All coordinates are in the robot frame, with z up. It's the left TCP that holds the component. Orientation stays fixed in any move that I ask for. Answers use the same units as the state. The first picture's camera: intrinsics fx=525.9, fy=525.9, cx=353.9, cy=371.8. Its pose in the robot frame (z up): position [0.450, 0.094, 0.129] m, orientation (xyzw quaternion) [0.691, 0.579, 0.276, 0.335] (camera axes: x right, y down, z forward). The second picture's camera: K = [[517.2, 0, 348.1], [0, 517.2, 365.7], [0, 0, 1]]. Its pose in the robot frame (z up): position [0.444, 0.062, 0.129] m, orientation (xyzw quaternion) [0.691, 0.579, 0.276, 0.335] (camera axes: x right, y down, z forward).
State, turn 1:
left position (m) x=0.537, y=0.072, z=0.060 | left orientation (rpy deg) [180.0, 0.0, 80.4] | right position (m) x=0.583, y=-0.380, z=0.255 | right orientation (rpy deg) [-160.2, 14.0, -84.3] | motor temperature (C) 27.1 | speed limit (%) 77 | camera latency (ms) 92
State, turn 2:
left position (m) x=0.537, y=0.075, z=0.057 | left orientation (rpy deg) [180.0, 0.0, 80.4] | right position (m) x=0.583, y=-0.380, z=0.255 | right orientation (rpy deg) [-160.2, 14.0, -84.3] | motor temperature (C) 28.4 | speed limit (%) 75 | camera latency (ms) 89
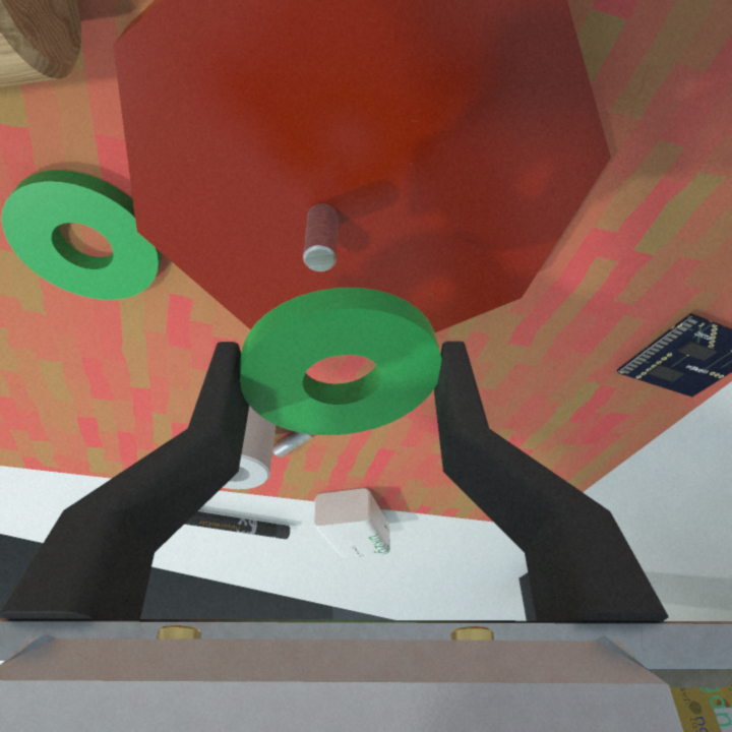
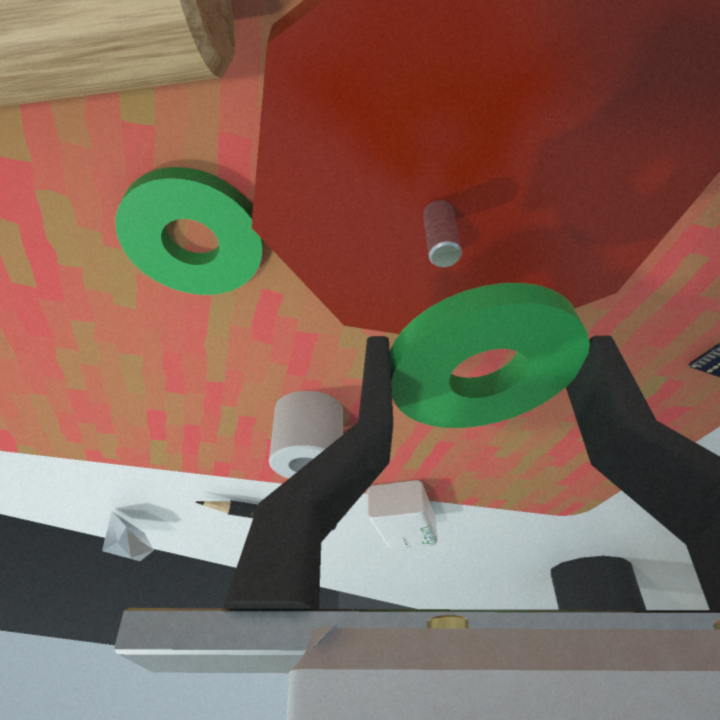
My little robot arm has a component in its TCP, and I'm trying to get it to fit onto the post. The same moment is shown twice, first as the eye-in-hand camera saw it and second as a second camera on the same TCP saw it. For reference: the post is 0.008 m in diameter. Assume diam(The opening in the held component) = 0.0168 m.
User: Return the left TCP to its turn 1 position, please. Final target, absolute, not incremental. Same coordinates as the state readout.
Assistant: x=0.537, y=0.072, z=0.060
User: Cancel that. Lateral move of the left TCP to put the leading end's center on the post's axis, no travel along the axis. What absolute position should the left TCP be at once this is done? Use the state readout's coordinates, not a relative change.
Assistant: x=0.531, y=0.071, z=0.057
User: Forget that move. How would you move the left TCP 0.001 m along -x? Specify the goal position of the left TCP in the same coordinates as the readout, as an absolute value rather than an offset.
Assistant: x=0.536, y=0.075, z=0.057
